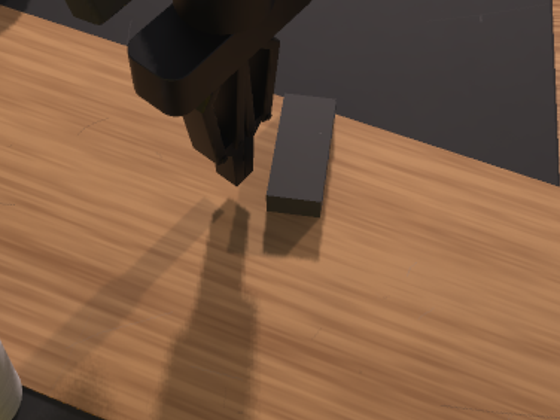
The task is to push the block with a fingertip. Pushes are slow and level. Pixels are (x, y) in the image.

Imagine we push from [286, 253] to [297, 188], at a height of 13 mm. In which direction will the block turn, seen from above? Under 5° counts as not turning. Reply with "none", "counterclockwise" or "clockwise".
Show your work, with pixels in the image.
In the image, it goes mostly up.
The center of mass is at [301, 154].
The push's line passes through the center of mass.
Pushing up, through the center of mass, slides it with almost no turn.
Answer: none
